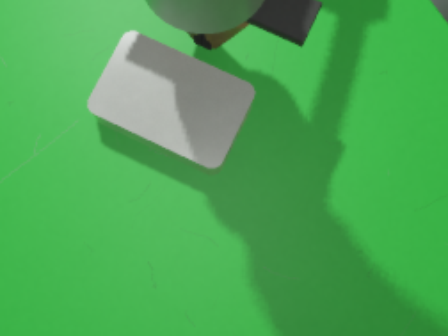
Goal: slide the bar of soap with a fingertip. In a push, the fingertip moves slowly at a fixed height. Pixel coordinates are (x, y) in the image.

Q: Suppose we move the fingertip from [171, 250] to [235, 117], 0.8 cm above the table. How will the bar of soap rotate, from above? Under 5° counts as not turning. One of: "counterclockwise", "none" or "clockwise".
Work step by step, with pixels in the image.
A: In the image, it goes mostly up.
The center of mass is at [172, 103].
The push's line passes right of the center of mass.
Pushing up, right of the center of mass, turns it counterclockwise.
Answer: counterclockwise
